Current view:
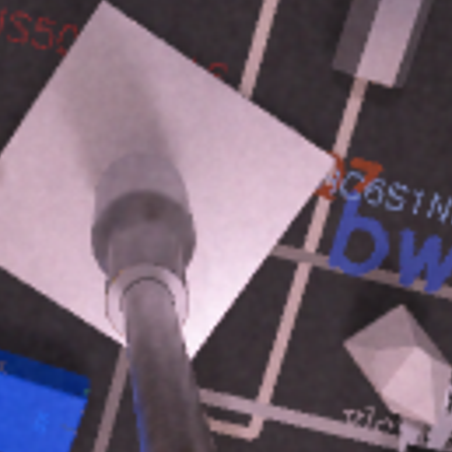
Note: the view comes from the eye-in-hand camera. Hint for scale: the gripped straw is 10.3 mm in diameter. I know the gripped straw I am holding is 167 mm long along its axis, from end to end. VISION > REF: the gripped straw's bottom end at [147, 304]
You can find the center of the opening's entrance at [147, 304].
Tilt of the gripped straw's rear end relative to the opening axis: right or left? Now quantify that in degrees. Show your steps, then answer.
Tip at [147, 304]
50 mm back along its center line: [166, 394]
If it were straight, that would be at [153, 403]
The difference has a component of 13.3 px right
At about 6.33 px/mm, that's 13.3 / 6.33 = 2.1 mm
Its rear end leans asin(2.1 / 50) = 2° that way, so its tip points left
Final answer: 2° right

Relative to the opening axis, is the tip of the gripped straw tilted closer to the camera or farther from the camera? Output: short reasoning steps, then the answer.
Tip at [147, 304]
50 mm back along its center line: [166, 394]
If it were straight, that would be at [153, 403]
The difference has a component of 8.1 px closer to the camera
At about 5.9 px/mm, that's 8.1 / 5.9 = 1.4 mm
Its rear end leans asin(1.4 / 50) = 2° that way, so its tip points farther from the camera
Final answer: farther

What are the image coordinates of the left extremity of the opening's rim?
[120, 305]

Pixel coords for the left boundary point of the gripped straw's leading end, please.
[122, 306]

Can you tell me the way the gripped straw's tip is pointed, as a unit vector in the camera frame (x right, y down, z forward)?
[-0.04, -0.21, 0.98]

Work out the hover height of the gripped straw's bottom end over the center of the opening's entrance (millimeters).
1.3

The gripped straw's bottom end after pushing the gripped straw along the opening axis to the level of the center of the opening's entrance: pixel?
[147, 302]
